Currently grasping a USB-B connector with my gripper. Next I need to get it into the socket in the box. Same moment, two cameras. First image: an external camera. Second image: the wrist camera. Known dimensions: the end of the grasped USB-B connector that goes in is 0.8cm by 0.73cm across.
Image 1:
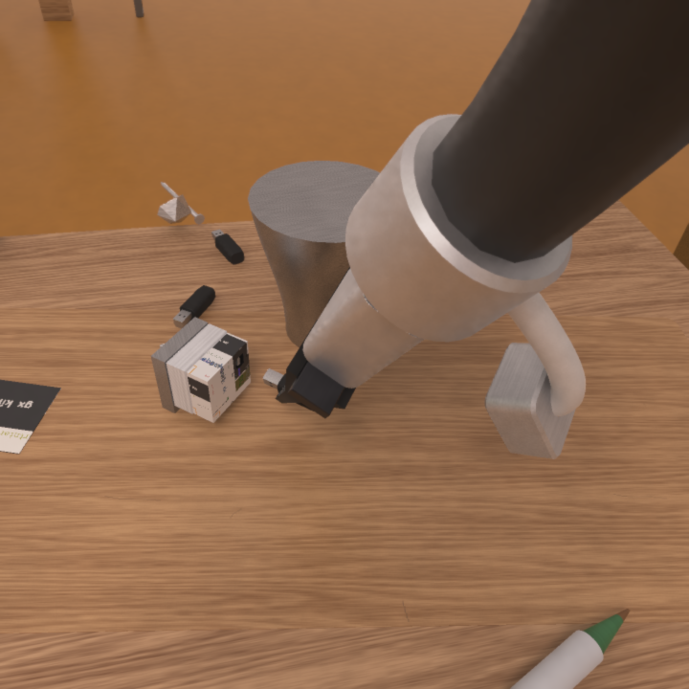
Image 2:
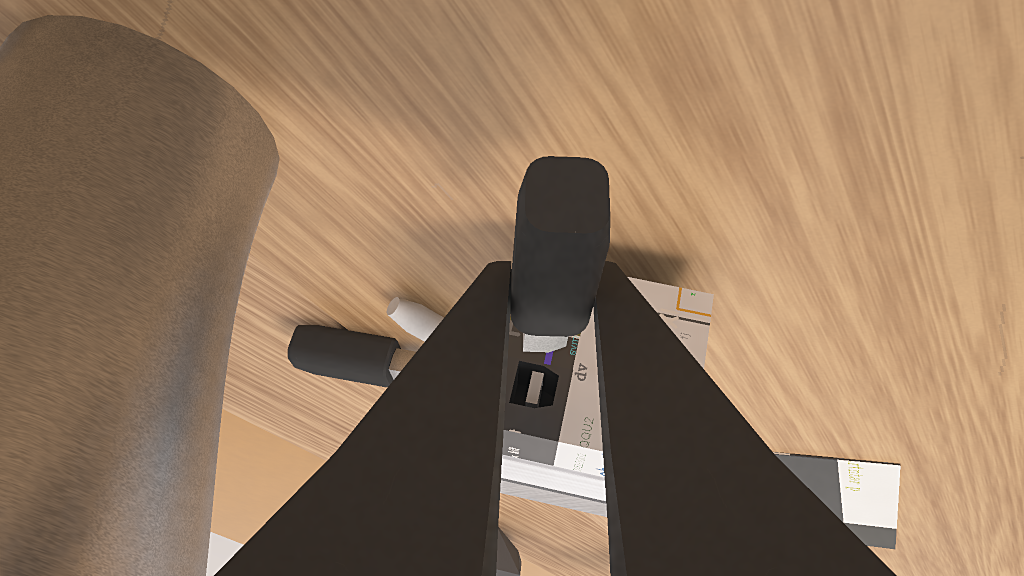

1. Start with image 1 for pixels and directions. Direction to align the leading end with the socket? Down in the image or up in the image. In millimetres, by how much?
Up, 1.6 mm
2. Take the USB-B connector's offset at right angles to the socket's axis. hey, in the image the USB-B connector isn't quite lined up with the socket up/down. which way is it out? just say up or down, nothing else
down
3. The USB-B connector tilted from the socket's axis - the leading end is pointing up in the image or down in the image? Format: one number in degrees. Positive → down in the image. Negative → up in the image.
-1
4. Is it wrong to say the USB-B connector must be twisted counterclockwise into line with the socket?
Yes
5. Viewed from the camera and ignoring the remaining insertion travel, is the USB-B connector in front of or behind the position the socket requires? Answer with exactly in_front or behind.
behind
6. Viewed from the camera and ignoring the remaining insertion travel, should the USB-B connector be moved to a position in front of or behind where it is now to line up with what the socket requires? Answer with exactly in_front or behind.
in_front
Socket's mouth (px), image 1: [239, 361]
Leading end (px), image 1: [266, 376]
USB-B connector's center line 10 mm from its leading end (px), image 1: [280, 382]
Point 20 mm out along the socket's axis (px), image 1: [266, 373]
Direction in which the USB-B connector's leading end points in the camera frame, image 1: [-0.87, -0.37, 0.33]
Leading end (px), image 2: [544, 331]
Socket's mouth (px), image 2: [535, 385]
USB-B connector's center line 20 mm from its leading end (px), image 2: [553, 275]
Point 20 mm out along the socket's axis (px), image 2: [539, 341]
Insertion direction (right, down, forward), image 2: [-0.02, 0.47, 0.88]
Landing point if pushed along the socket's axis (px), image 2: [539, 375]
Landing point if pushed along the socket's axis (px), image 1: [239, 364]
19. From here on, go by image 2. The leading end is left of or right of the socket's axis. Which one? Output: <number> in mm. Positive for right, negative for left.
0.6
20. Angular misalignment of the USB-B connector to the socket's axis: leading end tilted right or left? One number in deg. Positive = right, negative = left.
-1
